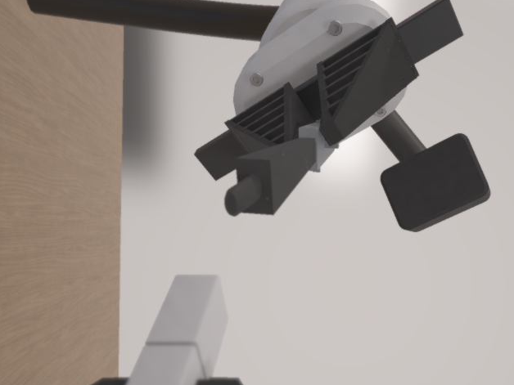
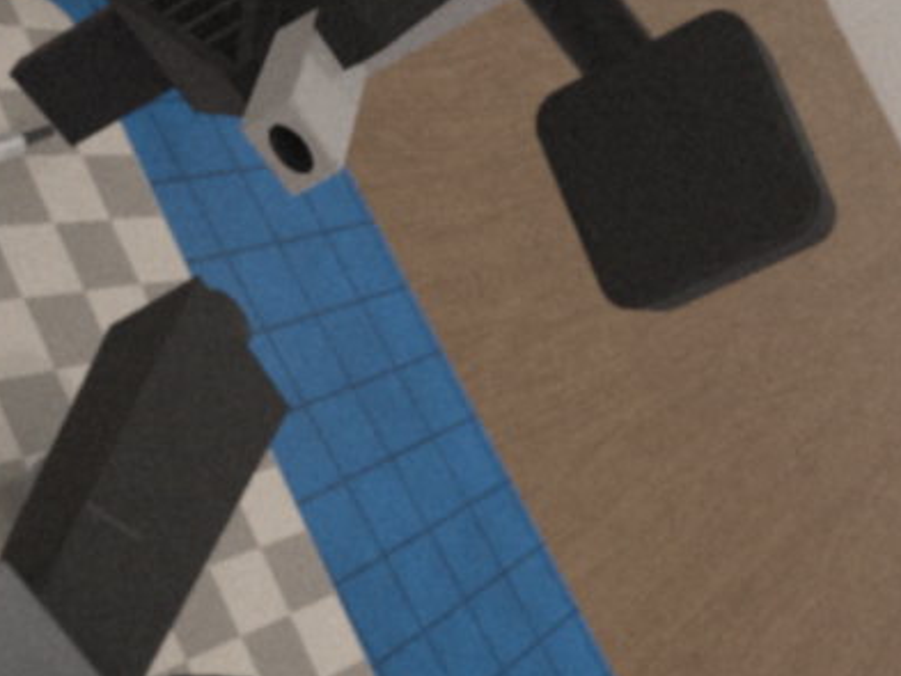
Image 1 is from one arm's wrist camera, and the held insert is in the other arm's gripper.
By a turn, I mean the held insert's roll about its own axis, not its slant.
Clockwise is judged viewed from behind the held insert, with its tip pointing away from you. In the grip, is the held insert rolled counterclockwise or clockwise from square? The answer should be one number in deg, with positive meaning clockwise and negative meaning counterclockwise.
-29.9

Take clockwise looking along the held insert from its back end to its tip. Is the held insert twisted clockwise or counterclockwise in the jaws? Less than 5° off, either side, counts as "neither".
Counterclockwise

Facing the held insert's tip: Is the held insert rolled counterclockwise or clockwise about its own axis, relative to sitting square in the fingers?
Clockwise
